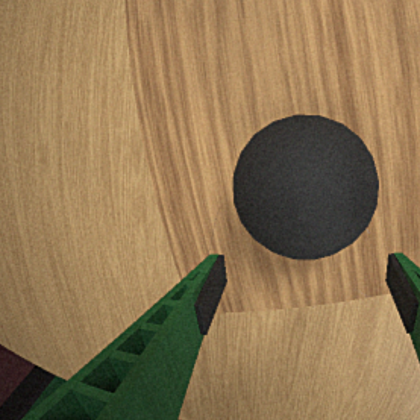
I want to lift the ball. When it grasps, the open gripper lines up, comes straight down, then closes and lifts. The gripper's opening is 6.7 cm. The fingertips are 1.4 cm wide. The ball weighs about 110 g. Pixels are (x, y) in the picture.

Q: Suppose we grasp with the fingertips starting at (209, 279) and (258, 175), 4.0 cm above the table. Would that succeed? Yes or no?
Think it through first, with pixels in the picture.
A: Way in: a finger hits the ball at (269, 190).
Answer: No
